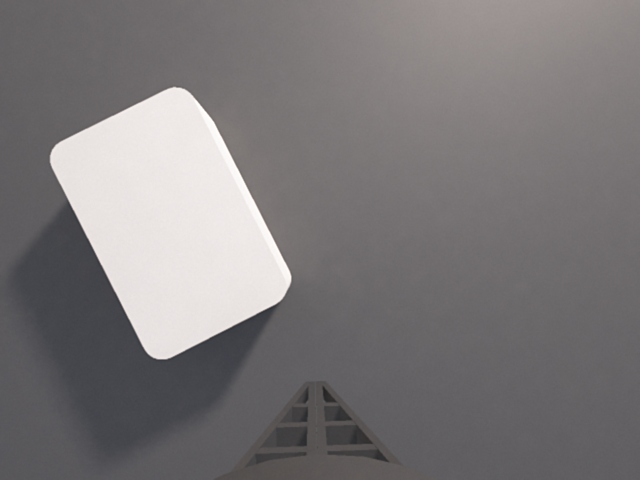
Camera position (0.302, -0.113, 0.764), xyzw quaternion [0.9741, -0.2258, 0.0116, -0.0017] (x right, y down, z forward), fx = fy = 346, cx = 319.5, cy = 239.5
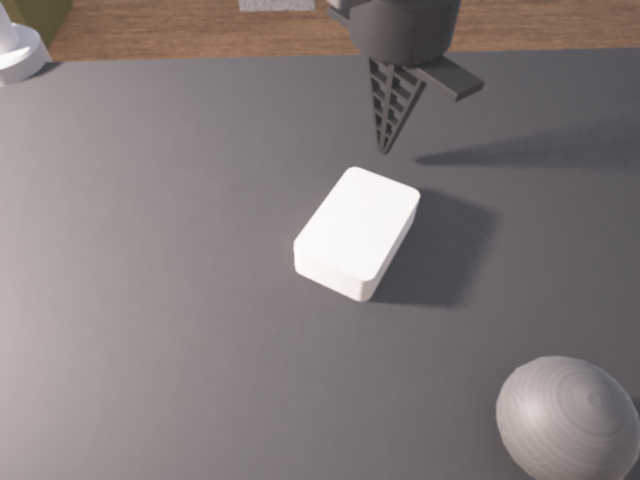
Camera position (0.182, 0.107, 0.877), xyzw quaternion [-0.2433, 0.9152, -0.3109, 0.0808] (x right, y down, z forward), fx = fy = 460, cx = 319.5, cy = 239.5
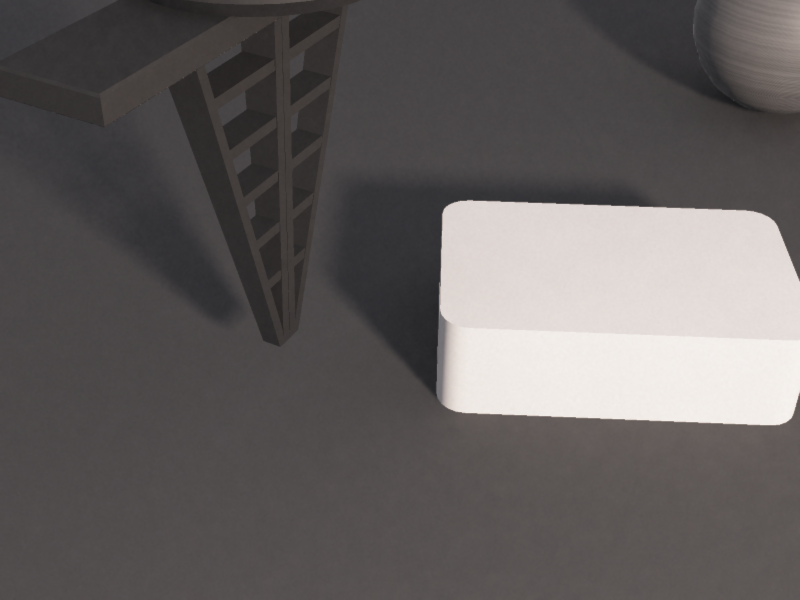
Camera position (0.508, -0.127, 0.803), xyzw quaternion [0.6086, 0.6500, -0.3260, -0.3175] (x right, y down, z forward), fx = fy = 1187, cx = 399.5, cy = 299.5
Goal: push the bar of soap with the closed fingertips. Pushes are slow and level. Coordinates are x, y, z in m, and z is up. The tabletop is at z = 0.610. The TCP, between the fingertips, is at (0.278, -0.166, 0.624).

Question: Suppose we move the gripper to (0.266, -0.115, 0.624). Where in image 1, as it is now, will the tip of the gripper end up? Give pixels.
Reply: (233, 285)

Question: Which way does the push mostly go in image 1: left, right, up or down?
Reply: up

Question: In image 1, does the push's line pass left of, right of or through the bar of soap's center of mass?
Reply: Through it

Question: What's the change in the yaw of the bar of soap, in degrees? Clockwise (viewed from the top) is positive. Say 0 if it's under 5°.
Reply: 0
